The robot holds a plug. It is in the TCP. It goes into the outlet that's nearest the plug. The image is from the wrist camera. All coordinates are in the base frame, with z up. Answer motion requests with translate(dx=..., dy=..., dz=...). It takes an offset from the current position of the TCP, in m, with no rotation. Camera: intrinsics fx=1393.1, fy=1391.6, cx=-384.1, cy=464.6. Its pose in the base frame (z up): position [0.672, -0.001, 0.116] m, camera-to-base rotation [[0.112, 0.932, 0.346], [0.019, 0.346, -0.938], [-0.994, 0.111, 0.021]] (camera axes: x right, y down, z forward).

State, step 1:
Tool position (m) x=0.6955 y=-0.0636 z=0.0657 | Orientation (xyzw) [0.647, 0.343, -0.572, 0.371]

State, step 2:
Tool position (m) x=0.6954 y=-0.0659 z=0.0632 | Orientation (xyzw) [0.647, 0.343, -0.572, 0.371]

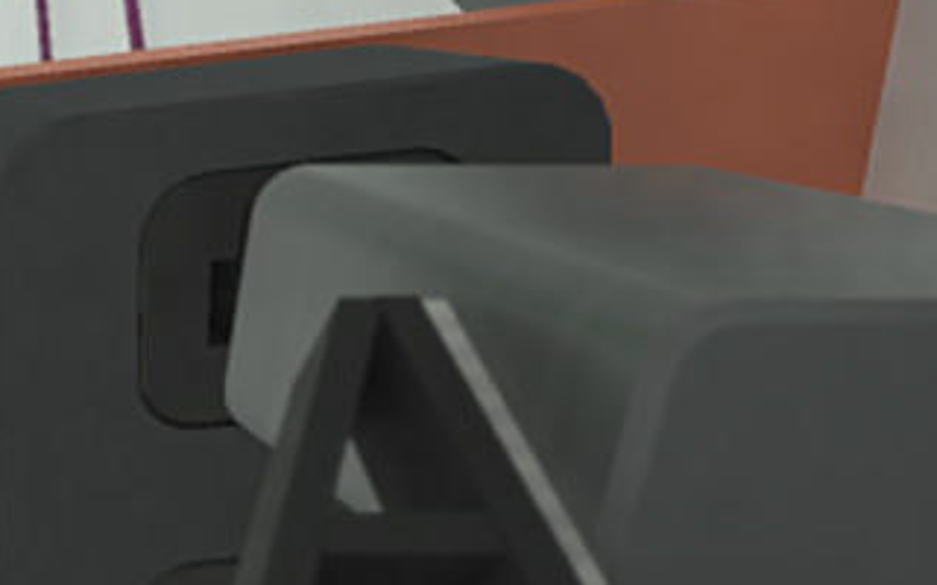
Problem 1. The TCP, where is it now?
x=0.6954 y=-0.0659 z=0.0632

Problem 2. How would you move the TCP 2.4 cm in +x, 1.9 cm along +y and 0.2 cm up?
translate(dx=0.0240, dy=0.0190, dz=0.0020)

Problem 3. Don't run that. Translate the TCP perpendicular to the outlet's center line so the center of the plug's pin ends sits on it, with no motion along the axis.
translate(dx=0.0047, dy=0.0000, dz=0.0000)

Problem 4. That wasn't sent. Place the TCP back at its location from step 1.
translate(dx=0.0001, dy=0.0023, dz=0.0025)
